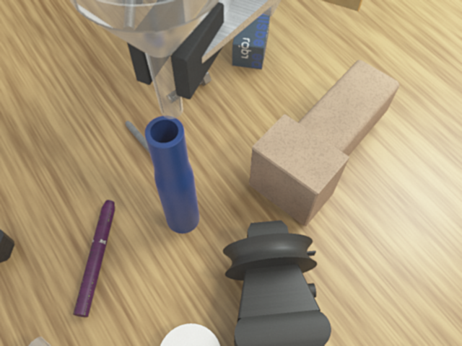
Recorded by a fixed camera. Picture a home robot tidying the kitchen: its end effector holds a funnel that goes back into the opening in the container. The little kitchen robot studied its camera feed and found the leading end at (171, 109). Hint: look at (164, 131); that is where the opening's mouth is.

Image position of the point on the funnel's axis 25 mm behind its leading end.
(165, 73)
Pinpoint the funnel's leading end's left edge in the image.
(161, 111)
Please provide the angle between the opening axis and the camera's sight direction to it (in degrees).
35°
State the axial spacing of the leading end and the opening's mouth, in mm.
19 mm
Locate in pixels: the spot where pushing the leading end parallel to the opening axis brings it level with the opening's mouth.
(176, 132)
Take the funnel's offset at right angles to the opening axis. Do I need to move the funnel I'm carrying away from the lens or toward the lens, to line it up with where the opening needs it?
I need to move it away from the lens.
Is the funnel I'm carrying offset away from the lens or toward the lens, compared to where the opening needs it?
It's offset toward the lens.
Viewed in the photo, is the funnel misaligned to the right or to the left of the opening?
Right
